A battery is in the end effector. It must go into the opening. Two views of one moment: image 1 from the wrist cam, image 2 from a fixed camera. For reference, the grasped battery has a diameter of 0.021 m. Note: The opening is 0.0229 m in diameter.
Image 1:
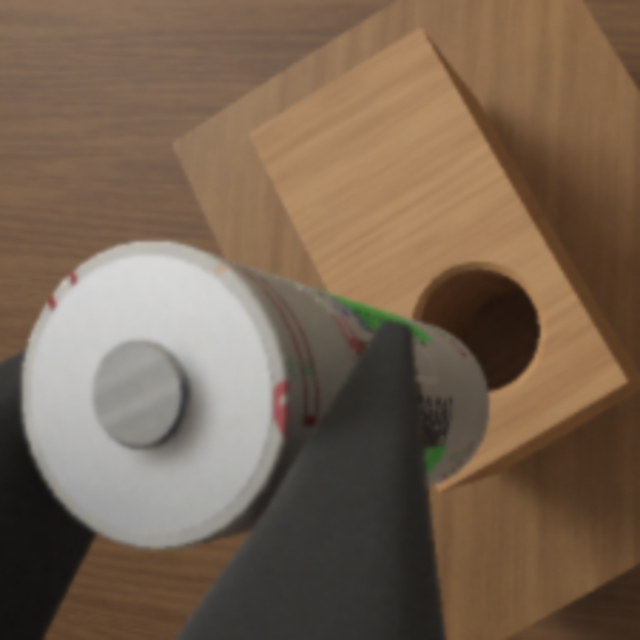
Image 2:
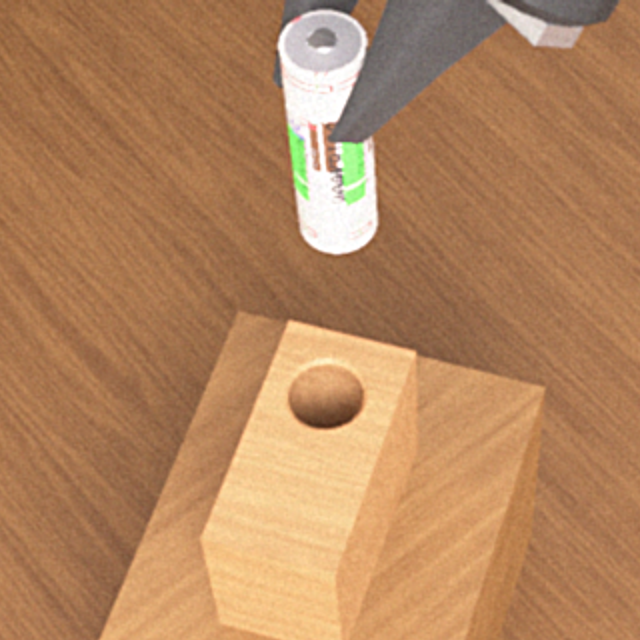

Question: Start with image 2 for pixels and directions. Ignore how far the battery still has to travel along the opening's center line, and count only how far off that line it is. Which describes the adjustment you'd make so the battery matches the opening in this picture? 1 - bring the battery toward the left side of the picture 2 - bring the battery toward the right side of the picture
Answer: 1
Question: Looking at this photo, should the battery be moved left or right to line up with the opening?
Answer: It should be moved left.
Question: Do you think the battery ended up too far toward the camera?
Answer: No
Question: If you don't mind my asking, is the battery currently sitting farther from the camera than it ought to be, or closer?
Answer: farther
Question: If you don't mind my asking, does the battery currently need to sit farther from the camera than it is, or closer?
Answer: closer
